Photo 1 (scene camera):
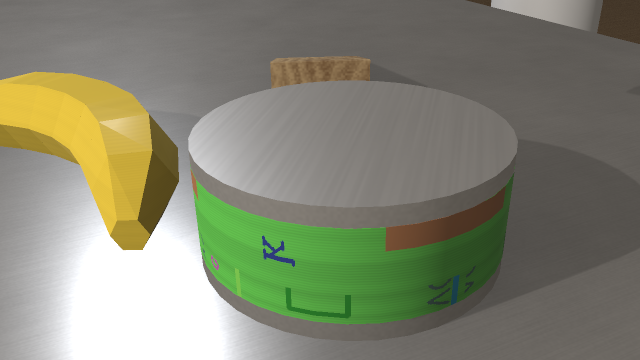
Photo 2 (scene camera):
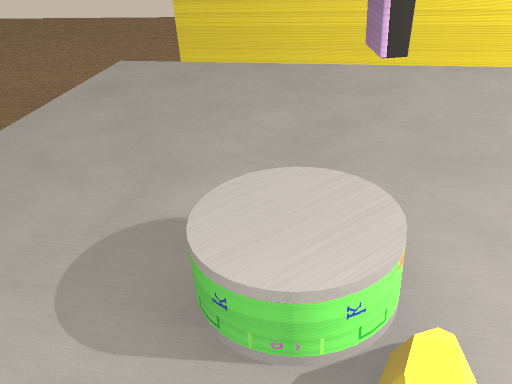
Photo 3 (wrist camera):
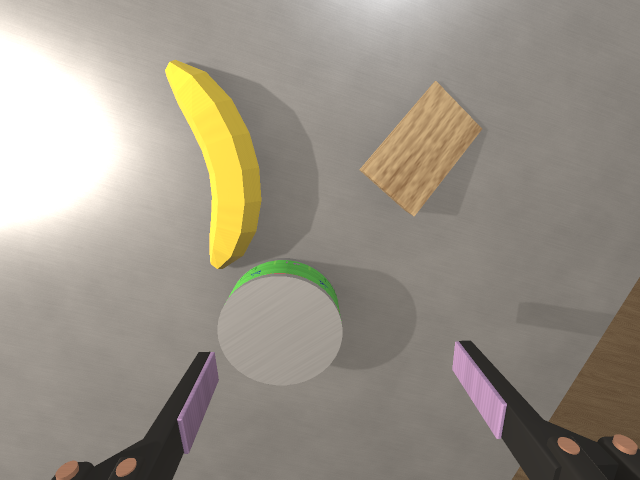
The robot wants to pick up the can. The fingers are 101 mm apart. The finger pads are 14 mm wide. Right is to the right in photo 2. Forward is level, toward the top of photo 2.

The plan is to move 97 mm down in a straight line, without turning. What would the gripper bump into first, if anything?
The can
